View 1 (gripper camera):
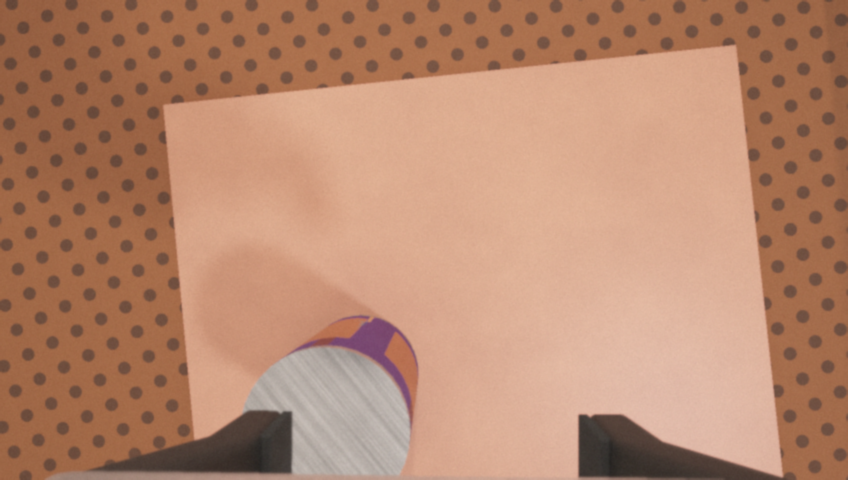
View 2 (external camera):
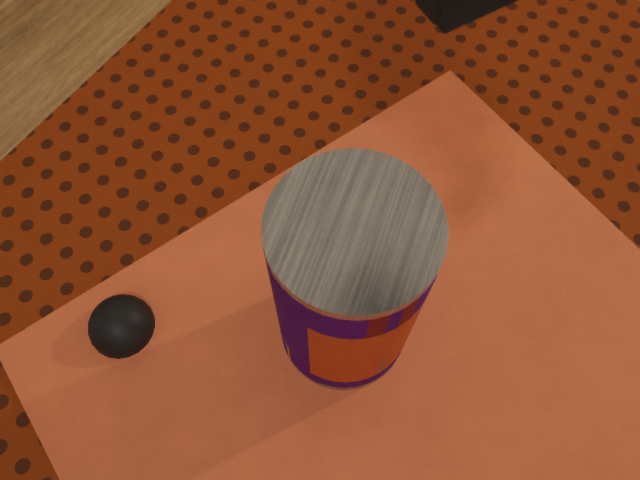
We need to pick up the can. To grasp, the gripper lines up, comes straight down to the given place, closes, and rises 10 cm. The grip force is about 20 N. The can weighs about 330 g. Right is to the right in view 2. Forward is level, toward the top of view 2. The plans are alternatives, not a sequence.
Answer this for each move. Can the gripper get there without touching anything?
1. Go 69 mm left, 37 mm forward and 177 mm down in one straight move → No.
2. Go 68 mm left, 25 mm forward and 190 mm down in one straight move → No.
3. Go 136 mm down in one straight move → No.
